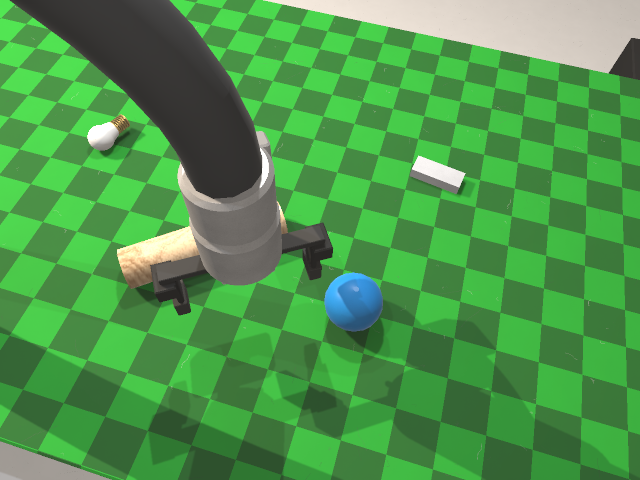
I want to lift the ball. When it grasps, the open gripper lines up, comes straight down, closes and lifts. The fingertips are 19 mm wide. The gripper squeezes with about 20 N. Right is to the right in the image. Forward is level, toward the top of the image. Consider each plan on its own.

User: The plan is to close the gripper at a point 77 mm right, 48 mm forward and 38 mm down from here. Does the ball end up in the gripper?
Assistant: No.

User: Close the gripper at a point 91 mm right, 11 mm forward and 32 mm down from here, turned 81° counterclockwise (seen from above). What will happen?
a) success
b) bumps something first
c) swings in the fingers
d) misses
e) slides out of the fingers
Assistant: e

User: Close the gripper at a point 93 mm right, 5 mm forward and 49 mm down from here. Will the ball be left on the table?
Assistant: No.
